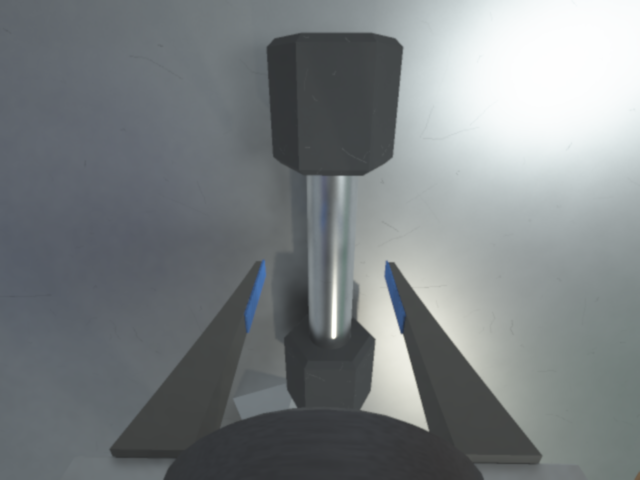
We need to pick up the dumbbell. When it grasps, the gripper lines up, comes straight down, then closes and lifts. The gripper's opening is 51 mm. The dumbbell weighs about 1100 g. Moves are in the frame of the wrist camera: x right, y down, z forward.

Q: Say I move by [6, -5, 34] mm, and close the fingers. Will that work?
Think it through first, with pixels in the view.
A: Open fingertips: [286, 252] and [383, 253]
Their height above the table: 20 mm
Way in: clear.
The fingers overlap it by 16 mm from their tips.
Width at the pads: 23 mm
Once gripped, the pads press on it head-on.
Weight: about 1100 g
Center of mass: [331, 259], 2 mm horizontally from the middle of where it's gripped
The pads can hold that.
Answer: Yes

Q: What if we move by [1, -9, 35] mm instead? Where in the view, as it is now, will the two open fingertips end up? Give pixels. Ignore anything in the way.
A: [277, 246] and [373, 246]

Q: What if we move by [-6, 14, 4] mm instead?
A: [253, 298] and [370, 299]
